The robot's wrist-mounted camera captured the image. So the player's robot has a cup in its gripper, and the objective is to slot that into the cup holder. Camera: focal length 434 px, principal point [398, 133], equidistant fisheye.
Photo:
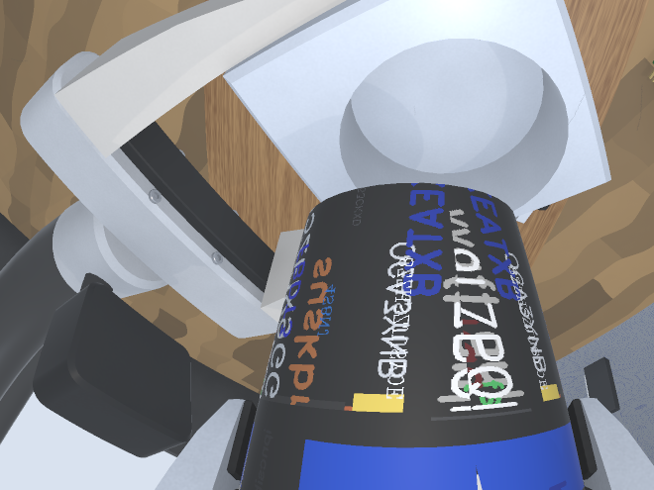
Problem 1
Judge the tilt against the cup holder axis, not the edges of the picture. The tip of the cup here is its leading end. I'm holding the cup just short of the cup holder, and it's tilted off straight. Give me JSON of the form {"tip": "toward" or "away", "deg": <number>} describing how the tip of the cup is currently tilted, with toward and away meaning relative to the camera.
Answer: {"tip": "toward", "deg": 21}

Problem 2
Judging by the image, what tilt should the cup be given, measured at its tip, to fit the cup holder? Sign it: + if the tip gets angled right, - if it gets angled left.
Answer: -2°

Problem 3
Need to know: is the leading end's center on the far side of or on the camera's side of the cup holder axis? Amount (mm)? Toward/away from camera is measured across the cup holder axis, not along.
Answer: far side, 10.1 mm
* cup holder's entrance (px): [456, 147]
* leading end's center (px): [411, 230]
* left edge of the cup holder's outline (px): [341, 156]
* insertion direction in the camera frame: [0.02, -0.57, 0.82]
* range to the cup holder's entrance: 11.4 cm
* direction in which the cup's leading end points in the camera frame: [0.01, -0.83, 0.56]
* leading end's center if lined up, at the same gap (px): [463, 196]
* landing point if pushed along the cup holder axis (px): [411, 180]
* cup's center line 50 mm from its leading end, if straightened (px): [411, 434]
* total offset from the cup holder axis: 16.2 mm
